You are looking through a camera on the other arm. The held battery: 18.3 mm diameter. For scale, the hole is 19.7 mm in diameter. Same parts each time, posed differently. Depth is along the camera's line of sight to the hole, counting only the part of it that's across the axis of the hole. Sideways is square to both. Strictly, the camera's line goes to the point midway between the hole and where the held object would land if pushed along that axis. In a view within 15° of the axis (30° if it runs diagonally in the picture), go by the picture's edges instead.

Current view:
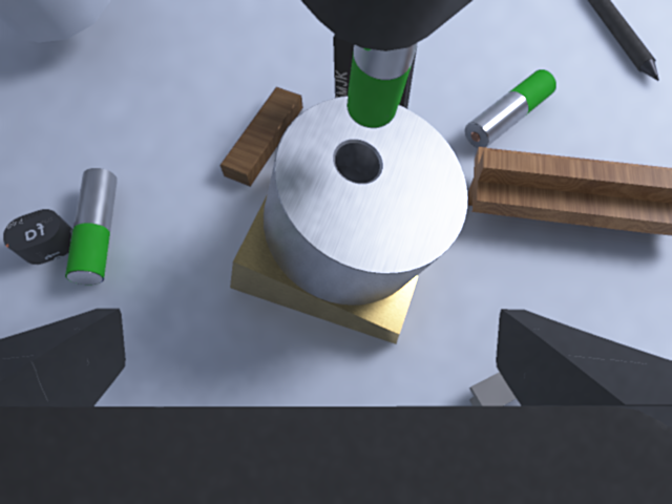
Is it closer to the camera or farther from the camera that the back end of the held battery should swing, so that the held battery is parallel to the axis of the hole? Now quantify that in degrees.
farther, 9°
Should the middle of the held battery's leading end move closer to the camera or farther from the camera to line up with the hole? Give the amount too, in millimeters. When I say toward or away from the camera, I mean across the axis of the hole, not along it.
closer, 2.3 mm
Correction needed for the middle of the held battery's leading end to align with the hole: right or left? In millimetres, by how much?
right, 4.6 mm
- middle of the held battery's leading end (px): [371, 106]
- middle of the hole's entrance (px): [358, 161]
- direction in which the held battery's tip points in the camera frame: [-0.06, 0.28, 0.96]

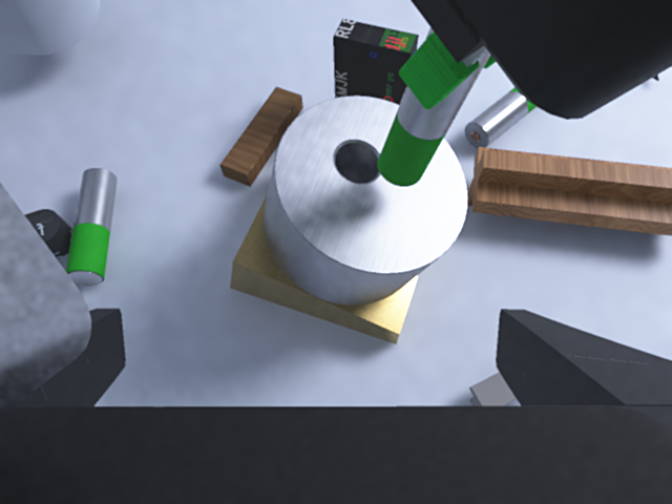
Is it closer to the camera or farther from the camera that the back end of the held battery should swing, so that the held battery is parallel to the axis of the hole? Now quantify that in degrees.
closer, 2°
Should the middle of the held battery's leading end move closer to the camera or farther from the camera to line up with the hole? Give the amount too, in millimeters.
farther, 3.2 mm
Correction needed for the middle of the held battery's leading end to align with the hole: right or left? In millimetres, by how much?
left, 15.8 mm
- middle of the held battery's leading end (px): [400, 167]
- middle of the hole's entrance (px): [358, 161]
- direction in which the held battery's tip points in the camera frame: [-0.16, 0.44, 0.89]

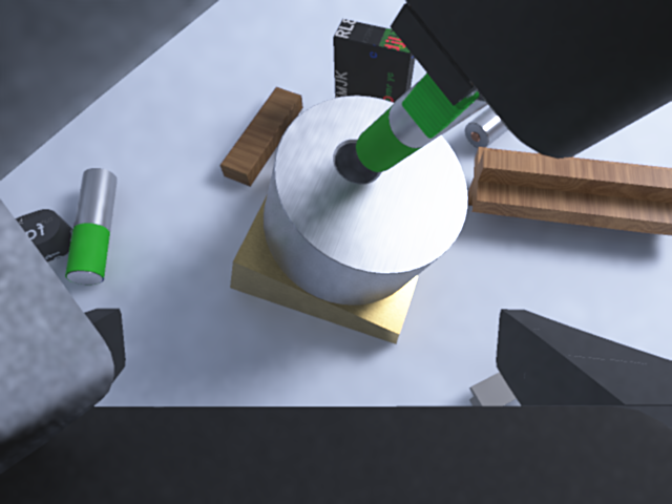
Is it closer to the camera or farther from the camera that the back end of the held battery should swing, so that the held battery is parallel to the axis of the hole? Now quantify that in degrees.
farther, 7°
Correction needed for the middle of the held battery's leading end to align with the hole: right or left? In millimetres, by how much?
left, 4.5 mm
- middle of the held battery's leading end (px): [376, 150]
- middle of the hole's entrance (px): [358, 161]
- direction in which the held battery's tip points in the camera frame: [-0.36, 0.15, 0.92]

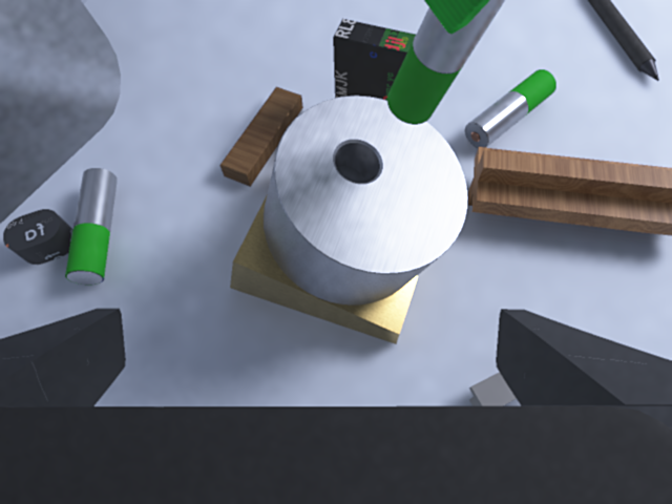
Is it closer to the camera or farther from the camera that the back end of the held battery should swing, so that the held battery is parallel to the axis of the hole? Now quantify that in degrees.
farther, 2°
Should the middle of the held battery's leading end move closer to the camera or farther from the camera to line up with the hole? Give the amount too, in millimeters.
closer, 13.8 mm
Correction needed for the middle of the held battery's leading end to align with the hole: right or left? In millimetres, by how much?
left, 7.2 mm
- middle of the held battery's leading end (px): [409, 104]
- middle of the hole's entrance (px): [358, 161]
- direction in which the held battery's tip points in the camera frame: [-0.20, 0.34, 0.92]

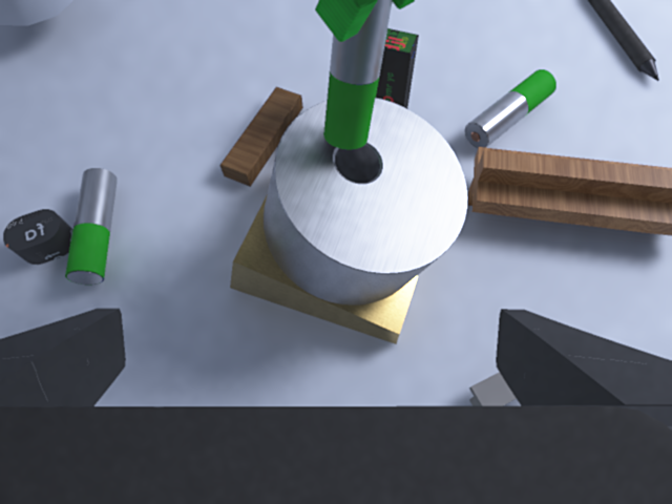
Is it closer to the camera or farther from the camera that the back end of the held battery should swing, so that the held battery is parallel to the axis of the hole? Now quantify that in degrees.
closer, 16°
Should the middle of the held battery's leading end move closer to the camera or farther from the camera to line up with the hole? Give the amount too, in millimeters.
closer, 4.1 mm
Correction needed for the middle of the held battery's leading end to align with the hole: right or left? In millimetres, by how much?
right, 9.0 mm
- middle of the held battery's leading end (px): [345, 136]
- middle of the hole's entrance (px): [358, 161]
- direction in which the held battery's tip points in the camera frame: [-0.10, 0.66, 0.74]
